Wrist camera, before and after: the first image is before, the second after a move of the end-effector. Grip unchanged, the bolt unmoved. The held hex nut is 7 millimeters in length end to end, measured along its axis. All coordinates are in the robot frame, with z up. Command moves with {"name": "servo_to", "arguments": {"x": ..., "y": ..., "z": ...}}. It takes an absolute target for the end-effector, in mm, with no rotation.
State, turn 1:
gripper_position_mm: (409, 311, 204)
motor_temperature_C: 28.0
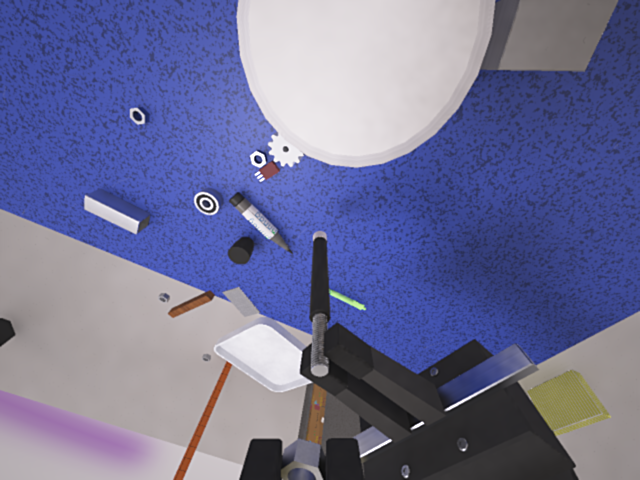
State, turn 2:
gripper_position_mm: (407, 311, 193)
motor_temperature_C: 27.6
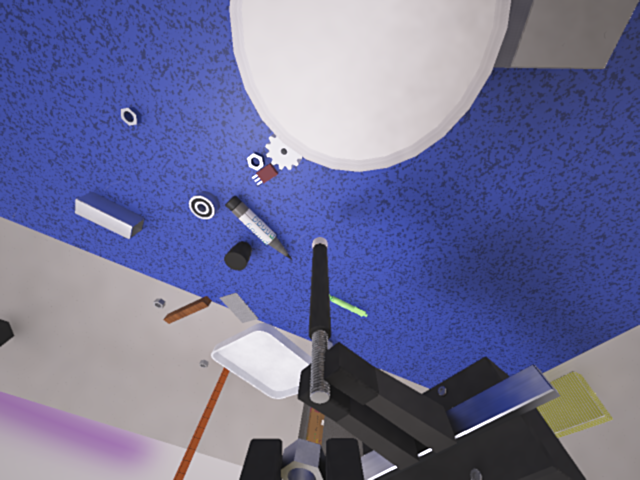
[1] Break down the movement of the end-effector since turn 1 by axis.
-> (-2, 0, -11)
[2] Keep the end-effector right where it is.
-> {"name": "servo_to", "arguments": {"x": 407, "y": 311, "z": 193}}
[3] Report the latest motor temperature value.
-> 27.6 C
